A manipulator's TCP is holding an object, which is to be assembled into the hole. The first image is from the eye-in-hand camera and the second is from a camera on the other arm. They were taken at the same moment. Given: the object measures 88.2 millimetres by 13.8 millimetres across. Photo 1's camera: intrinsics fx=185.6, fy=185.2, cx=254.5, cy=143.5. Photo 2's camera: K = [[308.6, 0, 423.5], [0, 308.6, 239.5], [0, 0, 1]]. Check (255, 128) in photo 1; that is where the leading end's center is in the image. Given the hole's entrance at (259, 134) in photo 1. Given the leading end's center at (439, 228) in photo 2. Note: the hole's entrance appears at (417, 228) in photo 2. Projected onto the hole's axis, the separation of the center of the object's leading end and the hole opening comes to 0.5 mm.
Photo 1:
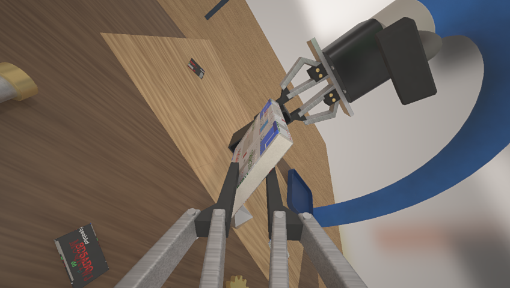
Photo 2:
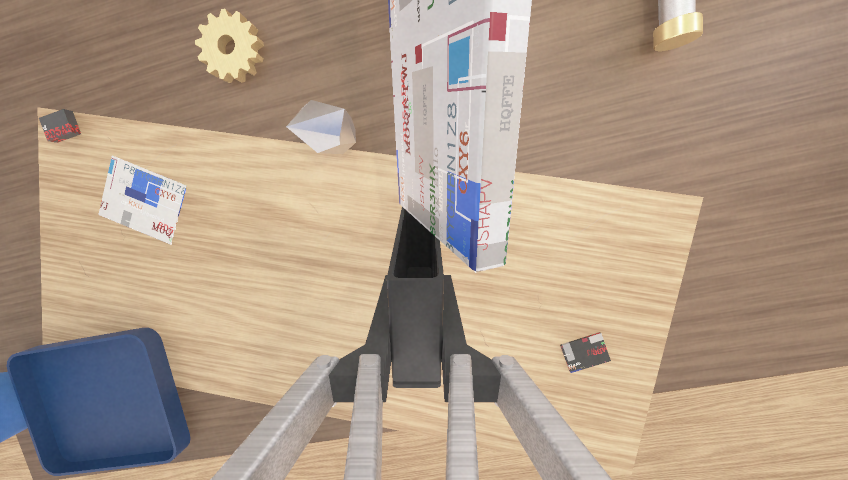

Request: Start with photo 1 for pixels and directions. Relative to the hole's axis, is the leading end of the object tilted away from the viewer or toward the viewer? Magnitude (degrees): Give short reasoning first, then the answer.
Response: Leading end at (255, 128)
50 mm back along its center line: (254, 145)
If it were straight, that would be at (253, 144)
The difference has a component of 0.6 px away from the viewer
At about 0.84 px/mm, that's 0.6 / 0.84 = 0.7 mm
Its back end leans asin(0.7 / 50) = 1° that way, so its leading end points toward the viewer
Answer: 1° toward
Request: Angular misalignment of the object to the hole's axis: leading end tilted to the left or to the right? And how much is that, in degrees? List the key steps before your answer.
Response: Leading end at (255, 128)
50 mm back along its center line: (254, 145)
If it were straight, that would be at (253, 144)
The difference has a component of 0.7 px to the right
At about 0.93 px/mm, that's 0.7 / 0.93 = 0.8 mm
Its back end leans asin(0.8 / 50) = 1° that way, so its leading end points to the left
Answer: 1° left
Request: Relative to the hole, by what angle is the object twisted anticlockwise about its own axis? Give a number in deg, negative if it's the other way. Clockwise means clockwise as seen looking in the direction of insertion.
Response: +21
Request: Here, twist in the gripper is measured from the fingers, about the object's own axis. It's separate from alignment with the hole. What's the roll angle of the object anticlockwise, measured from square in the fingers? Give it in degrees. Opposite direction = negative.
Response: -31
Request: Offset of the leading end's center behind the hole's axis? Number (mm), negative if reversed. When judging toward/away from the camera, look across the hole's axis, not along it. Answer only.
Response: -8.5
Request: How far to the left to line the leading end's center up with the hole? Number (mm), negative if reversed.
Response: -6.1
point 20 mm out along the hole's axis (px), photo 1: (259, 140)
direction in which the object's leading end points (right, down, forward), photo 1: [0.02, -0.43, 0.90]
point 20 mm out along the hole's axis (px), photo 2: (417, 187)
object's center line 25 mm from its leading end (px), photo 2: (439, 175)
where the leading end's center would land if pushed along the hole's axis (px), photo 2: (439, 229)
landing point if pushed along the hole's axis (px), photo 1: (255, 128)
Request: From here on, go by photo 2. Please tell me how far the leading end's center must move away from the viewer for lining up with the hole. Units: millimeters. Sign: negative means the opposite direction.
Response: +0.4
